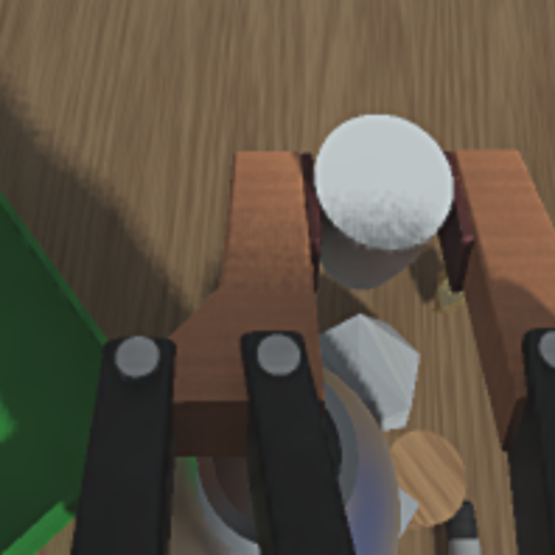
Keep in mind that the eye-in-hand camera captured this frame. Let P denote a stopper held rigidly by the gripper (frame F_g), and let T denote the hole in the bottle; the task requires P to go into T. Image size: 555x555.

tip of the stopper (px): x=358, y=245
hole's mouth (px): x=277, y=450
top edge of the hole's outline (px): x=275, y=380
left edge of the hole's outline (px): x=213, y=450
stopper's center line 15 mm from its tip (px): x=371, y=211
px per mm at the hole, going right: 7.3
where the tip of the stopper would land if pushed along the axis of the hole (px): x=355, y=253
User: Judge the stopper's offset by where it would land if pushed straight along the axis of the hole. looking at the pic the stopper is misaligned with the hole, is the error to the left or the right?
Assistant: to the right
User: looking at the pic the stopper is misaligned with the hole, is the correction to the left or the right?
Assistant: to the left
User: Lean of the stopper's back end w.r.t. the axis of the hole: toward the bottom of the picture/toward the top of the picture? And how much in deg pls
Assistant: 0°
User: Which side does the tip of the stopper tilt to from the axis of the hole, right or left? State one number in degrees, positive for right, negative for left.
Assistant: 0
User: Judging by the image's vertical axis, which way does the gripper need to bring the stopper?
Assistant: Down
